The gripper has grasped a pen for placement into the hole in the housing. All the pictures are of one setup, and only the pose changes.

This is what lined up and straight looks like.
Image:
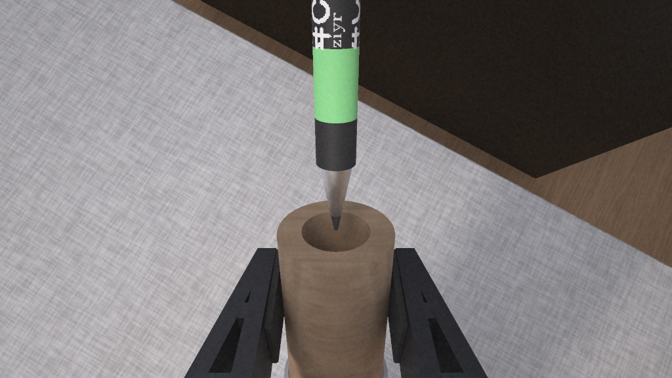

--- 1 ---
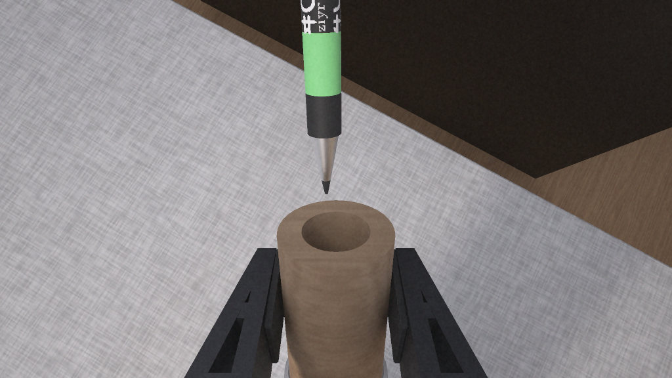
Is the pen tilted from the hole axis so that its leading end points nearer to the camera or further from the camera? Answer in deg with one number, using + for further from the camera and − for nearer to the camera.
-1

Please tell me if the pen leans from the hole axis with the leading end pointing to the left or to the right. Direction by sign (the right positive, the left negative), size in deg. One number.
1
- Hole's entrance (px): (335, 230)
